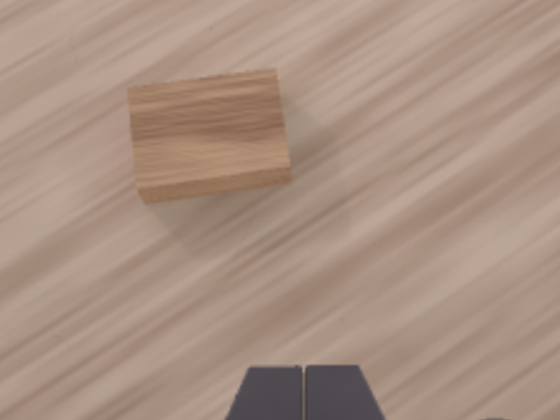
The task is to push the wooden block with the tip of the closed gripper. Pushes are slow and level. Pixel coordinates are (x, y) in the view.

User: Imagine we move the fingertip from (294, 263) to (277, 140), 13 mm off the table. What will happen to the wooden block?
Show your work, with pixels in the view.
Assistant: In the view, it goes mostly up.
The center of mass is at (210, 136). Projected to the push's height, it's at (209, 132).
The push's line passes right of the center of mass.
Pushing up, right of the center of mass, turns it counterclockwise.
Answer: It slides, and turns counterclockwise by about 30° (seen from above).
